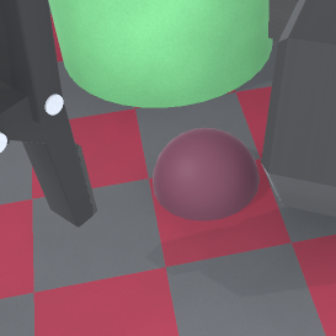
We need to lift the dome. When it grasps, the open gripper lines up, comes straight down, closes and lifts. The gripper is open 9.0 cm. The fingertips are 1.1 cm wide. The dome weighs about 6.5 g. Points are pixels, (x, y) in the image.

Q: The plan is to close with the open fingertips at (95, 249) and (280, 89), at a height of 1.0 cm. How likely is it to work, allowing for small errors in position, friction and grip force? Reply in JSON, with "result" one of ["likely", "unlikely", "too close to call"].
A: {"result": "too close to call"}
